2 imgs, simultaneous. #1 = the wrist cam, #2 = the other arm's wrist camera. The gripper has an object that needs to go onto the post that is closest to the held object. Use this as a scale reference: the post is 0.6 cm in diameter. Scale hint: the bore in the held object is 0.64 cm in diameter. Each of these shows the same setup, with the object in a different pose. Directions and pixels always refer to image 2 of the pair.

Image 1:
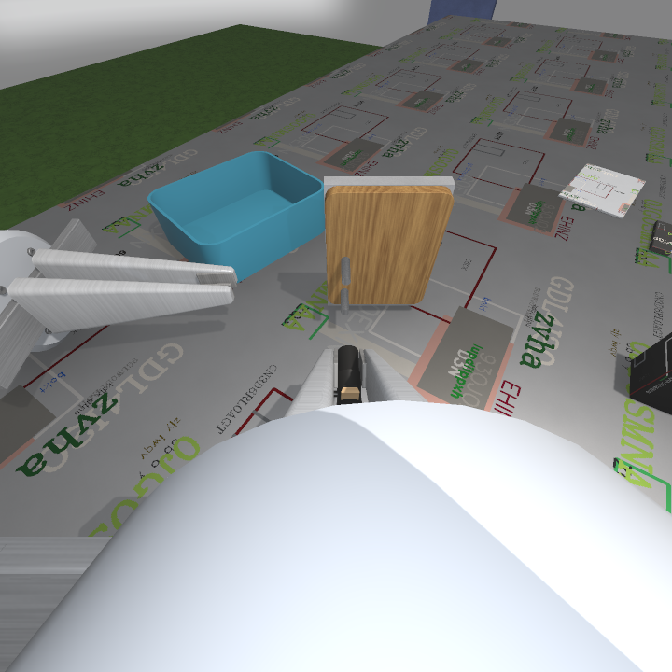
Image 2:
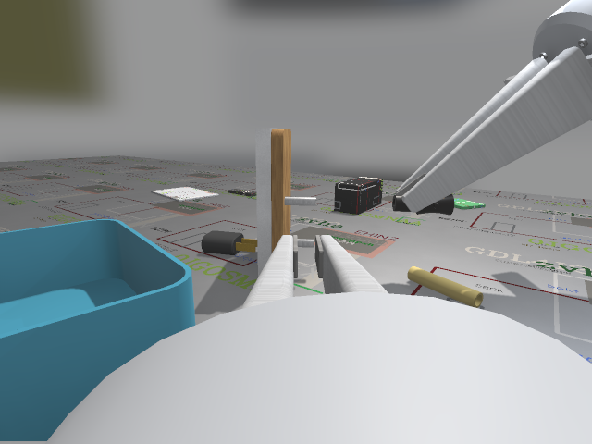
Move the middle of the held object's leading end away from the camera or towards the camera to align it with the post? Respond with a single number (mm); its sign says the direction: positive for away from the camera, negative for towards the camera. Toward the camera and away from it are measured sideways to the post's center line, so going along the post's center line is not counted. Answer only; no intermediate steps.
0.0

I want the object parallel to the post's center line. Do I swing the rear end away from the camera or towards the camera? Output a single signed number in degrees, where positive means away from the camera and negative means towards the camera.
0

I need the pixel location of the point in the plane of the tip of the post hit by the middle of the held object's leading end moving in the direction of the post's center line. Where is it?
(315, 201)

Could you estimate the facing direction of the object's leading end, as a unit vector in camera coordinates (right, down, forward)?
[-1.00, -0.02, 0.06]

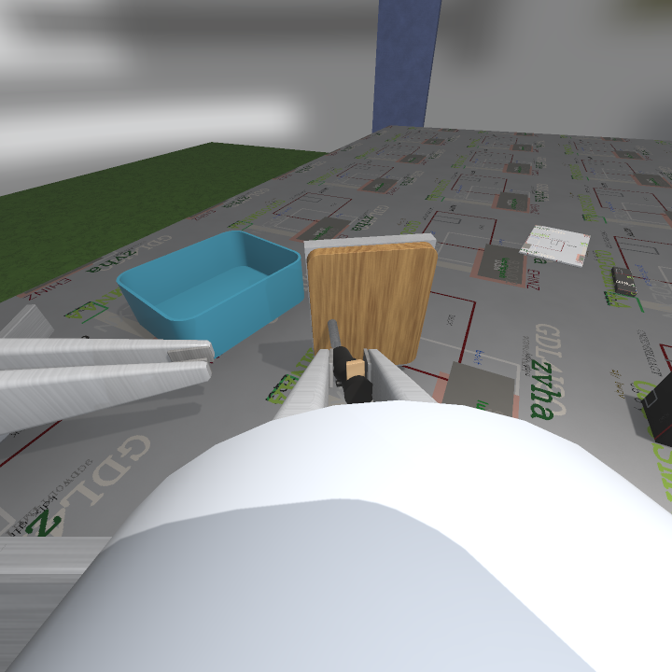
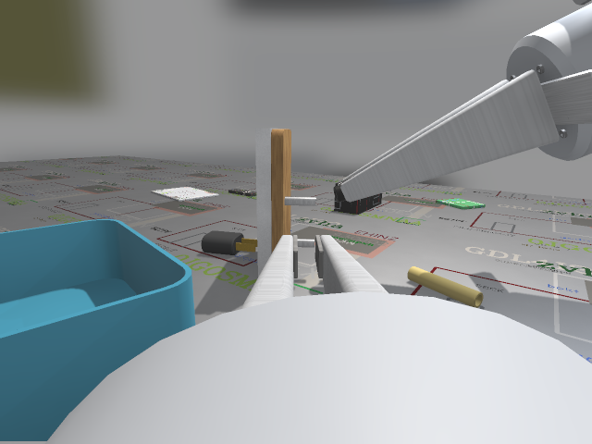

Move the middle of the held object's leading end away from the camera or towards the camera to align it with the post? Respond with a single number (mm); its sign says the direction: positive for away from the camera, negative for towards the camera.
0.5

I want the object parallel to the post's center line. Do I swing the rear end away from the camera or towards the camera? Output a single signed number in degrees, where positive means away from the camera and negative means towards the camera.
-5

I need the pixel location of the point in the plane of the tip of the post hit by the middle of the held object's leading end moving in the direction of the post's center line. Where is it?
(315, 194)

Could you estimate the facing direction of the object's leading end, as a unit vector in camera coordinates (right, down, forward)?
[-0.97, 0.26, -0.01]
